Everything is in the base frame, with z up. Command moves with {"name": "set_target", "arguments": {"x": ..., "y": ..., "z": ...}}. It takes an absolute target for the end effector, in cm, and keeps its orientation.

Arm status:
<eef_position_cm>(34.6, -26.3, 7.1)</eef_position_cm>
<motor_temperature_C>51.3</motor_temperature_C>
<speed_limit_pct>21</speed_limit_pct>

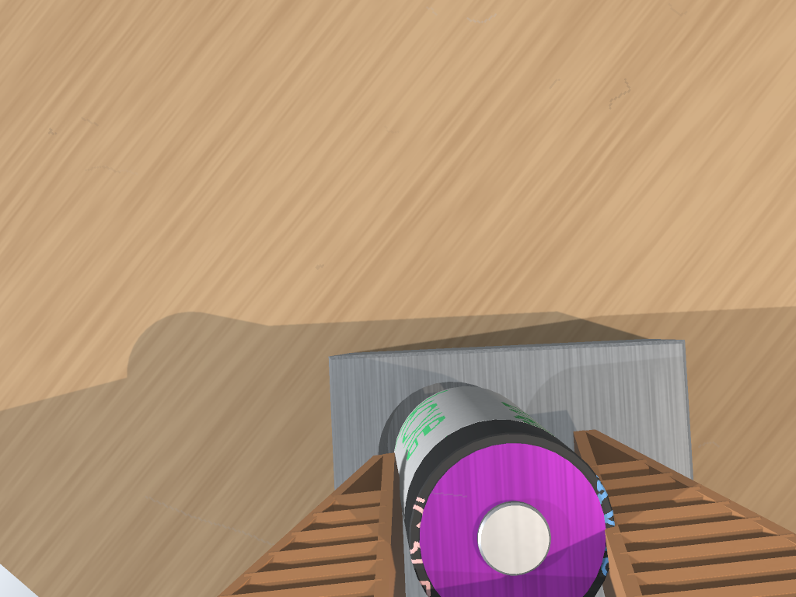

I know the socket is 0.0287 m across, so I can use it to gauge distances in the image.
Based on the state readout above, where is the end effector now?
(34.6, -26.3, 7.1)

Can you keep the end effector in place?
{"name": "set_target", "arguments": {"x": 34.6, "y": -26.3, "z": 7.1}}
